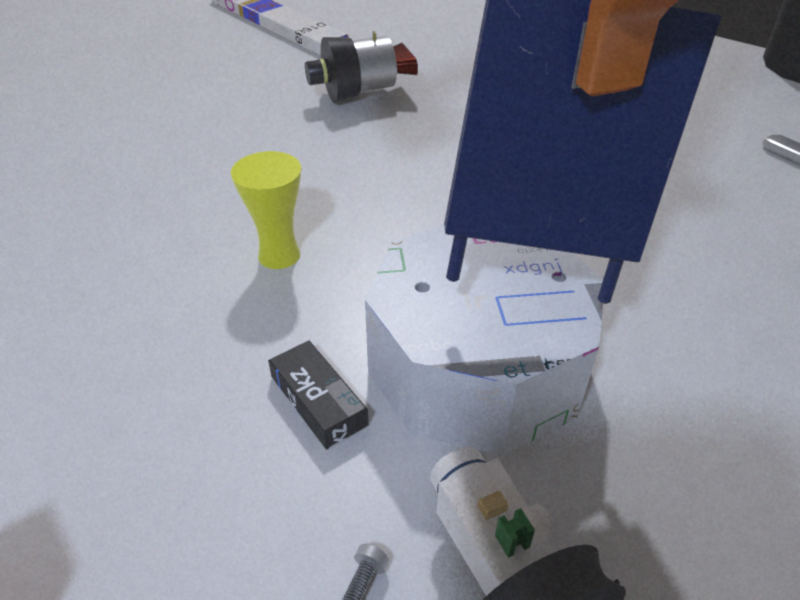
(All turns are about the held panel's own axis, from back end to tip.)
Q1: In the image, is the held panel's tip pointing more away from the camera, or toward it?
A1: Away
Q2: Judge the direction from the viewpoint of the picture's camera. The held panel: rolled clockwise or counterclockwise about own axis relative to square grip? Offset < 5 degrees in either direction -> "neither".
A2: Clockwise
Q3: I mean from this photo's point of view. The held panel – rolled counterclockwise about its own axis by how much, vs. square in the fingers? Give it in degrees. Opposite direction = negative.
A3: -24
